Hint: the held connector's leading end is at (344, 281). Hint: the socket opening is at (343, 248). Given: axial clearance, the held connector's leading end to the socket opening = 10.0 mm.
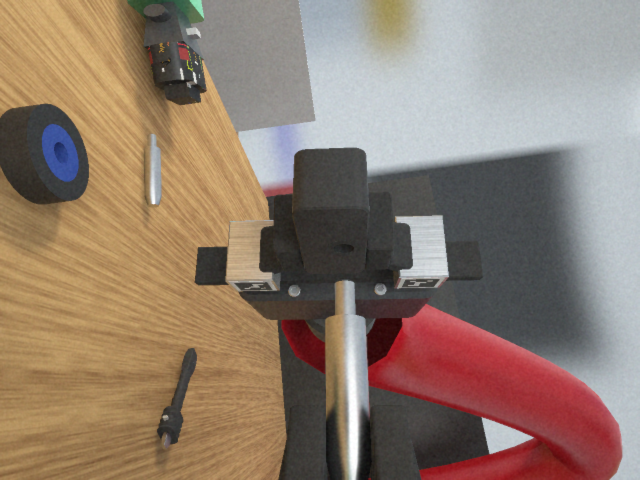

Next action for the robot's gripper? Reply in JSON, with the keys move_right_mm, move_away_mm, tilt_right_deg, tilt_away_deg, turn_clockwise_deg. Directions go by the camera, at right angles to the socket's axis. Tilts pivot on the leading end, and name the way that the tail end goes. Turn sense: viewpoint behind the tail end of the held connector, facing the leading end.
{"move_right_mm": 0.0, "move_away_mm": 0.0, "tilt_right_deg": 0, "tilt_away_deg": 0, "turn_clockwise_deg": 0}
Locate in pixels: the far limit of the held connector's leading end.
(344, 283)
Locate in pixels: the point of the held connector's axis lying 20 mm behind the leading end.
(346, 354)
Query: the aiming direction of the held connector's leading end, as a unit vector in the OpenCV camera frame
[0.00, -0.90, 0.44]
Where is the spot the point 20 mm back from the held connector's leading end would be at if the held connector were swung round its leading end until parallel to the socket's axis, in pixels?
(346, 354)
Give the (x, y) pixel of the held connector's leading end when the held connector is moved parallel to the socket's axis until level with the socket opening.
(343, 248)
